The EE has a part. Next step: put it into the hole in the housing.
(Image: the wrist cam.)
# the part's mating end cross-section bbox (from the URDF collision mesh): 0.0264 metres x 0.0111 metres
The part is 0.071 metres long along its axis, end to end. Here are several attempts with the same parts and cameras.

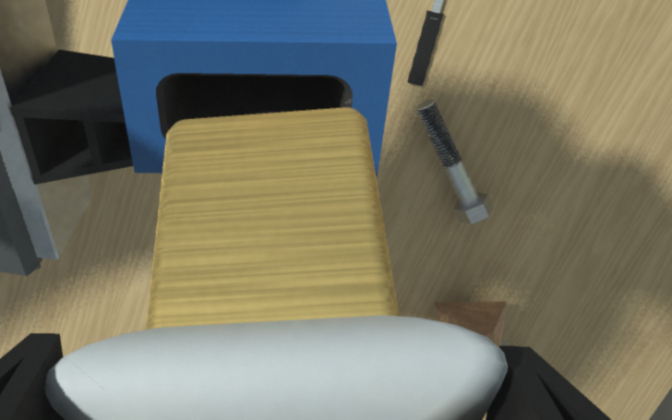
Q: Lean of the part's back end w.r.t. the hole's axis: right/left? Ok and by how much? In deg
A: Right, 3 deg

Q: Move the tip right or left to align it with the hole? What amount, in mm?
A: Left, 2 mm
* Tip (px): (267, 139)
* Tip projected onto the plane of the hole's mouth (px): (270, 87)
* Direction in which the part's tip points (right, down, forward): [-0.02, -0.76, 0.65]

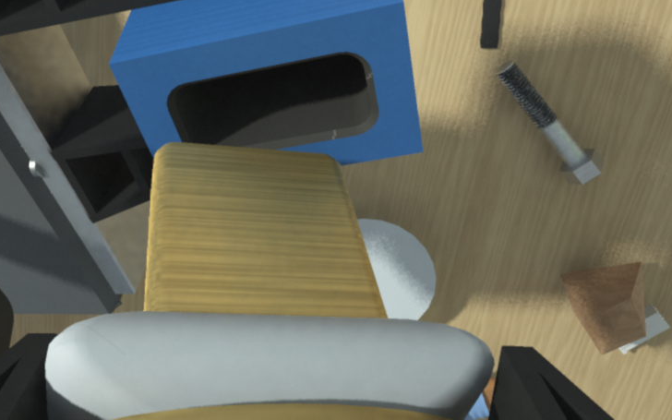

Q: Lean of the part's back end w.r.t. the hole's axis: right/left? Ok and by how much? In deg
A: Right, 8 deg

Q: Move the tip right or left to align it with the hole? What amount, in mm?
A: Right, 3 mm
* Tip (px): (245, 176)
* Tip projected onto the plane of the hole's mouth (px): (248, 142)
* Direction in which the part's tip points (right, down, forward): [-0.10, -0.60, 0.79]

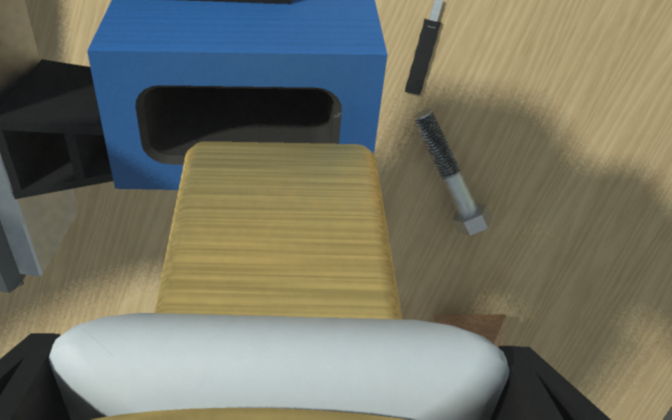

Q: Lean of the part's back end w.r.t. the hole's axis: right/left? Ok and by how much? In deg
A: 0 deg

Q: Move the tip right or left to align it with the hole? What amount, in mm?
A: Left, 6 mm
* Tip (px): (280, 171)
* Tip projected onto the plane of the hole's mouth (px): (280, 142)
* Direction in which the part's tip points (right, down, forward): [0.03, -0.63, 0.78]

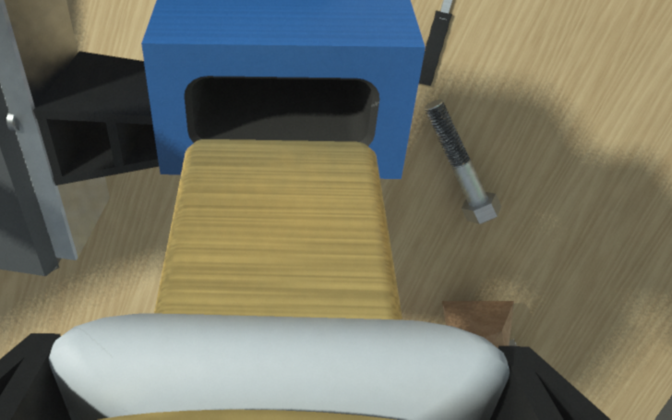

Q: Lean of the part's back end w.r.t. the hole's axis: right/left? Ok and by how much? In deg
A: 0 deg

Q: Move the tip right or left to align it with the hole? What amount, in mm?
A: 0 mm
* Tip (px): (280, 169)
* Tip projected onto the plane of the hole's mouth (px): (281, 116)
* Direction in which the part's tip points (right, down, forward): [0.03, -0.64, 0.77]

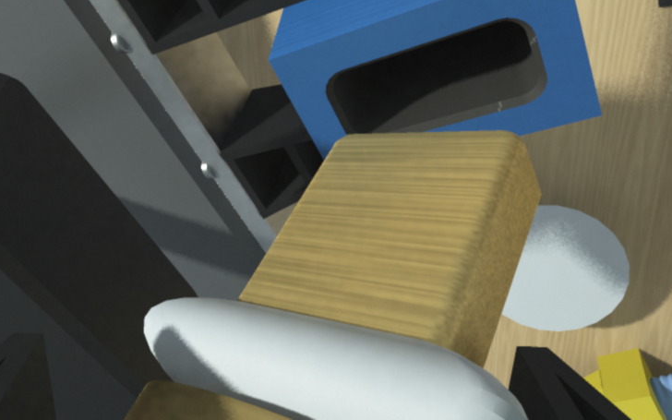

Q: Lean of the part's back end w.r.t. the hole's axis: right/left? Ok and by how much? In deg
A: Left, 21 deg

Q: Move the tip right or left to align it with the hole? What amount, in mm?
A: Right, 1 mm
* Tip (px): (433, 162)
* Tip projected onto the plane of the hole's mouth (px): (429, 99)
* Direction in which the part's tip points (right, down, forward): [0.49, -0.67, 0.56]
